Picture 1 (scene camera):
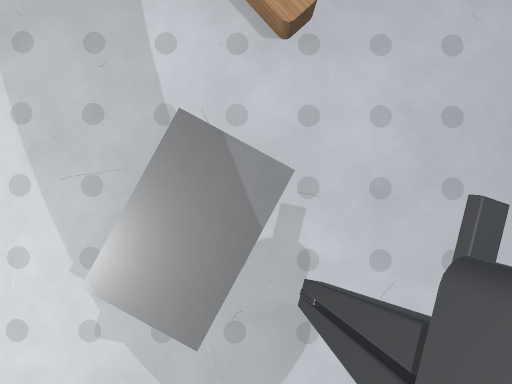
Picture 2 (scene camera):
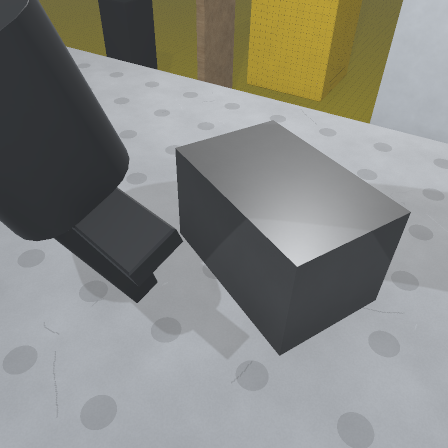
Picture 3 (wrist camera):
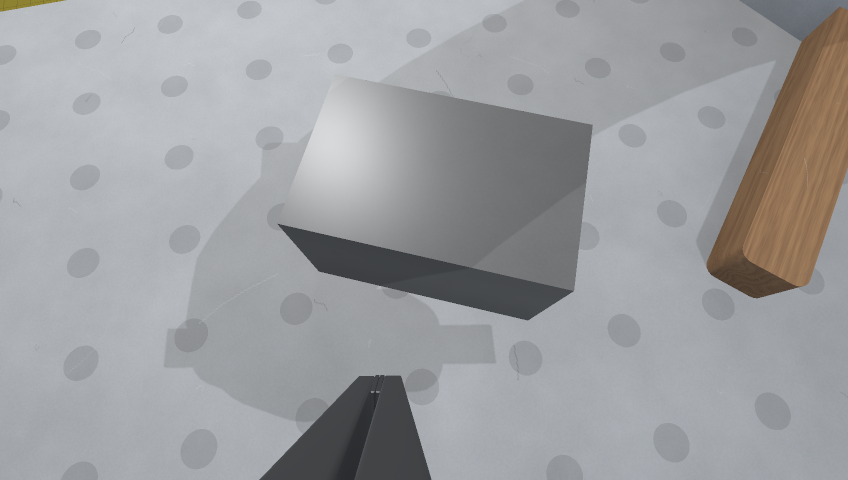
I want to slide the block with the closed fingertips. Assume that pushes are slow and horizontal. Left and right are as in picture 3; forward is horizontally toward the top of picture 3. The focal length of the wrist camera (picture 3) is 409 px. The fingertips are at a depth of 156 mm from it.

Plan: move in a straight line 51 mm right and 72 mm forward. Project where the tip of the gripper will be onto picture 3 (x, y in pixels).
[500, 218]

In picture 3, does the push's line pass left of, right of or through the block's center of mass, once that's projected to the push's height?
Right of it

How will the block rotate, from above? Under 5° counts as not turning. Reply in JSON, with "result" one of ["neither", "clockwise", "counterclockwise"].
{"result": "counterclockwise"}

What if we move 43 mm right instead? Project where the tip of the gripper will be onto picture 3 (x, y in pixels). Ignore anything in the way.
[492, 392]

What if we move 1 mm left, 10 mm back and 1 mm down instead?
[376, 419]

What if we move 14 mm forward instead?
[381, 353]

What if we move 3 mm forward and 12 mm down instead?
[383, 385]
